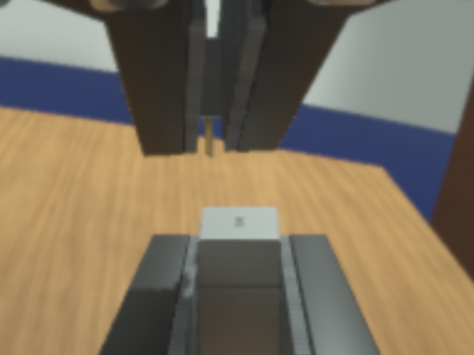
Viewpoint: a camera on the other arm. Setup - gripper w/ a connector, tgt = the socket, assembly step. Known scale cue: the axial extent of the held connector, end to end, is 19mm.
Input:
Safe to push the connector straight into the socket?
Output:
Not yet. Swing the connector's back end 3° nearer to the camera, pivoting on its tip. Turn it 13° clockwise, as seen from its back end. Shift the connector 4.8 mm to the right. Then guide it straight in.

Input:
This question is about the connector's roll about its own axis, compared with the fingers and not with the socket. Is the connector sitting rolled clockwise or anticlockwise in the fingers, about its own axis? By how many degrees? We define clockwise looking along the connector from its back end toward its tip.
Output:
Unclear from this view: probably between 16° clockwise and 40° anticlockwise. I'd look again from closer, or from another side.

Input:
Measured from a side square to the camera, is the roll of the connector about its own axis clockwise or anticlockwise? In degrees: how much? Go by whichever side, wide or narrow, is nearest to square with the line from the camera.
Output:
Can't tell exactly from this view: somewhere between 15° clockwise and 41° anticlockwise. I'd look again from closer, or from another side.

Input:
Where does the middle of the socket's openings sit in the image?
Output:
[239, 221]

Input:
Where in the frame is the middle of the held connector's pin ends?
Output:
[209, 155]

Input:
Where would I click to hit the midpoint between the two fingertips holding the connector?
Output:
[206, 95]

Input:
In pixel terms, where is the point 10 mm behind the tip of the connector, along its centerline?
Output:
[207, 94]

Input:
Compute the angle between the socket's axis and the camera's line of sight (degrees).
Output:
69

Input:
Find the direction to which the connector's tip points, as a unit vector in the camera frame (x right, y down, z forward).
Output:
[0.02, 0.95, 0.31]

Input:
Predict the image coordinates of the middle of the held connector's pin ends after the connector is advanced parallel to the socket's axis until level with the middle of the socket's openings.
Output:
[210, 221]

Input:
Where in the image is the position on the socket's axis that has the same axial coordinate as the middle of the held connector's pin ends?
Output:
[239, 155]
